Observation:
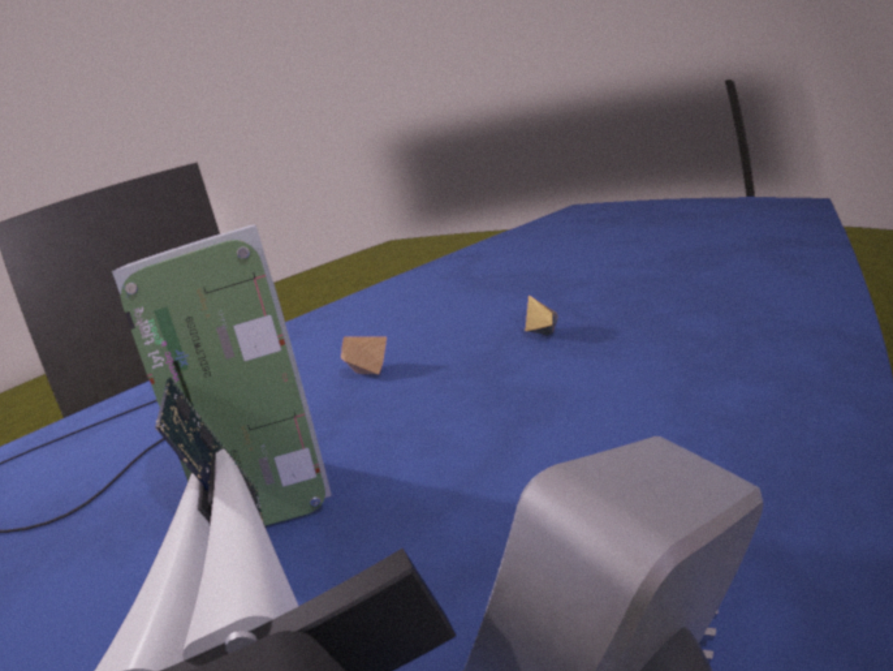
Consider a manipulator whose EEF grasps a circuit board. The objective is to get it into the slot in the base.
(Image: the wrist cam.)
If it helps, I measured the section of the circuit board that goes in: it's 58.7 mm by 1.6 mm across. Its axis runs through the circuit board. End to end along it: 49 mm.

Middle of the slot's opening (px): (199, 430)
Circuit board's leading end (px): (213, 436)
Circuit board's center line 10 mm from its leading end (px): (214, 446)
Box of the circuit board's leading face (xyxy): [168, 378, 255, 488]
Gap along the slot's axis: 2 mm
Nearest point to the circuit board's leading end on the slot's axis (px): (198, 432)
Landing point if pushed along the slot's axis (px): (213, 433)

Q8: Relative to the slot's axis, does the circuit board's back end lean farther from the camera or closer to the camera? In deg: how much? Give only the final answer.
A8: Closer, 1°

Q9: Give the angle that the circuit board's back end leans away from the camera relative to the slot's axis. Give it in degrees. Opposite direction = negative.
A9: -1

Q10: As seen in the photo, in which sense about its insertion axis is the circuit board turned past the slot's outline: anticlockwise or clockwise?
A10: anticlockwise

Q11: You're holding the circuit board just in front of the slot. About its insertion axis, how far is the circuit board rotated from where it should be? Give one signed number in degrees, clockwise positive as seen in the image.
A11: -18°

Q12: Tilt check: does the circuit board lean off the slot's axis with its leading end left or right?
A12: Left

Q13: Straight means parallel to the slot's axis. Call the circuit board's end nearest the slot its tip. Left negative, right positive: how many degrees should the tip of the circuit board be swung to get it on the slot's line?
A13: 2°
